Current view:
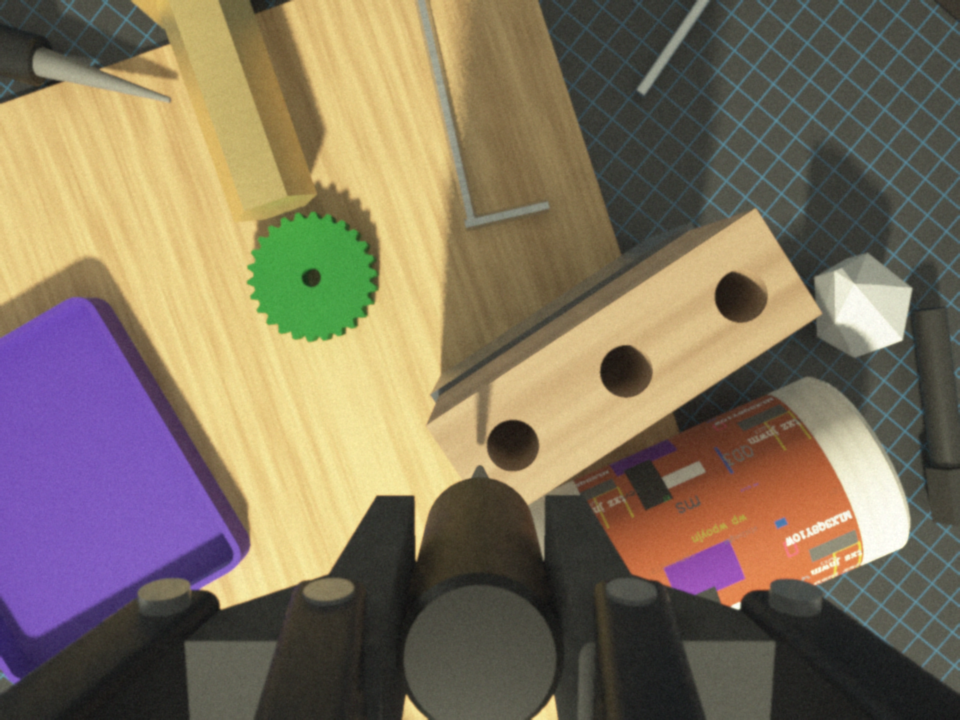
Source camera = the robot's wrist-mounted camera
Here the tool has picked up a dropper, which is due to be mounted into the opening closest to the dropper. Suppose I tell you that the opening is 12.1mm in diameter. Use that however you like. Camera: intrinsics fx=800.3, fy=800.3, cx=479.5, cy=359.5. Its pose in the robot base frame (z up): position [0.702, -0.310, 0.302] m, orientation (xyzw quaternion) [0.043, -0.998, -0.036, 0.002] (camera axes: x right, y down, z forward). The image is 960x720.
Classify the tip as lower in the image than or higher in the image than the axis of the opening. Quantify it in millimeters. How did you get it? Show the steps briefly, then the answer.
Tip at [480, 469], opening at [512, 445]
Gap along the axis ≈ 4.4 mm
Pushed straight in, it lands at [479, 465]
Its miss has a component of 19.7 px toward the bottom of the picture
Scale that way ≈ 4.34 px/mm
Offset = 19.7 / 4.34 = 4.5 mm
=> lower, 4.5 mm
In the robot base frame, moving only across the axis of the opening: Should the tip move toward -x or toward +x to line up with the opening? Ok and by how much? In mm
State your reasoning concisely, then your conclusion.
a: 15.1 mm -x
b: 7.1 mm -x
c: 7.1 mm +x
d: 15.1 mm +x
Move to the right ≈ 7.5 mm, along [-1.00, -0.09, 0.00]
Move toward the bottom of the picture ≈ -4.5 mm, along [-0.09, 1.00, 0.00]
x: 7.5 × -1.0 + -4.5 × -0.09 = -7.1 mm
=> b
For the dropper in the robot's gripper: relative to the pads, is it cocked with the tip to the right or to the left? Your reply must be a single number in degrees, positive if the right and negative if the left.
0
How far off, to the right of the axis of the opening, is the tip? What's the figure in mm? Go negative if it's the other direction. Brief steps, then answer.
Tip at [480, 469], opening at [512, 445]
Gap along the axis ≈ 4.4 mm
Pushed straight in, it lands at [479, 465]
Its miss has a component of 32.9 px to the left
Scale that way ≈ 4.39 px/mm
Offset = 32.9 / 4.39 = 7.5 mm
=> -7.5
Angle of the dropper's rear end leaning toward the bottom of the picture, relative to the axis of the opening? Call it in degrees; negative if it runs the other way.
0
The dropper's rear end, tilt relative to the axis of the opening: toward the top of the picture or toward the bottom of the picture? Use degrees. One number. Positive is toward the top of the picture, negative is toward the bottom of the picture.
0
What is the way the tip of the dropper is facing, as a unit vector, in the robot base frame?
[0.00, 0.00, -1.00]
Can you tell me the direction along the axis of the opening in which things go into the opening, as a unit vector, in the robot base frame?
[0.00, 0.00, -1.00]
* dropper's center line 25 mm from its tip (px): [480, 496]
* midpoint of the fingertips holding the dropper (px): [479, 562]
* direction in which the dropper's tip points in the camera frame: [0.00, -0.07, 1.00]
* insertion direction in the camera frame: [0.00, -0.07, 1.00]
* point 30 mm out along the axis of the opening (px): [519, 473]
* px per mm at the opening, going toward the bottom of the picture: 4.4
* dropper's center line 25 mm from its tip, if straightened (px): [480, 496]
